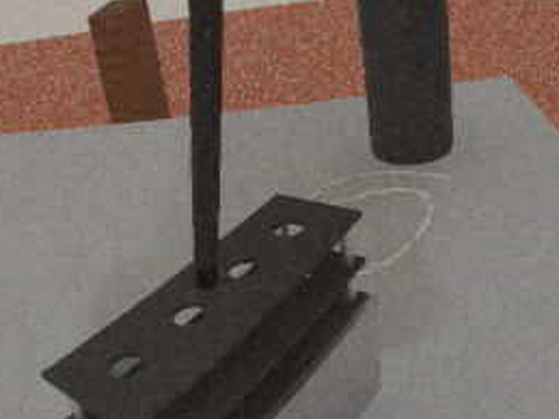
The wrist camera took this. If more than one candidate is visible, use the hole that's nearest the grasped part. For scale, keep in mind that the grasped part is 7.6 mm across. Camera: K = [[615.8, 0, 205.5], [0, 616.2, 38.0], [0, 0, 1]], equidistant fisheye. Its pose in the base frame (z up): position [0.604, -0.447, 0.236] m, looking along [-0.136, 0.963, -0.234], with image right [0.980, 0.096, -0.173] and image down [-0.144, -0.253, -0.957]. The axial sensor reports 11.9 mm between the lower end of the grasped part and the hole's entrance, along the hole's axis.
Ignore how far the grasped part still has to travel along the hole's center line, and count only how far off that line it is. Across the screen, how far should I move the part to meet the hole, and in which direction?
7.3 mm to the left

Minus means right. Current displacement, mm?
-7.3 mm

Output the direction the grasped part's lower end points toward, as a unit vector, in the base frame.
[-0.19, 0.30, -0.93]

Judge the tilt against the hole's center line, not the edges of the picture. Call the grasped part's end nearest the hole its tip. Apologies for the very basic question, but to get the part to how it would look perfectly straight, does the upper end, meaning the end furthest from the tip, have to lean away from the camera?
Yes

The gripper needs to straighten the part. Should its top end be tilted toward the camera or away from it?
away

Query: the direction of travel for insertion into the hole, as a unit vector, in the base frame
[0.00, 0.00, -1.00]

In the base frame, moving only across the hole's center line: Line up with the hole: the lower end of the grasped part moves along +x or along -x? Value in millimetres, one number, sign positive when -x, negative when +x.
7.3

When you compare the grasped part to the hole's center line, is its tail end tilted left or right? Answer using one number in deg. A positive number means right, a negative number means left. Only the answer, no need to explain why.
7

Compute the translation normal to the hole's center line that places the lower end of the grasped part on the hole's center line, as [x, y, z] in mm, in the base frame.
[-7.3, -0.9, 0.0]

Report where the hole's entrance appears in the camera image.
[190, 313]

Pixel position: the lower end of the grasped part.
[205, 282]

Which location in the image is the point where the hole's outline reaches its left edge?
[172, 317]

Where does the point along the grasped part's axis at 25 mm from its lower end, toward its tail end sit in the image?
[205, 234]

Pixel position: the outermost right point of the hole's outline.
[207, 309]

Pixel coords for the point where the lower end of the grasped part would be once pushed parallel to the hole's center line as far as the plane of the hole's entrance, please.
[212, 310]
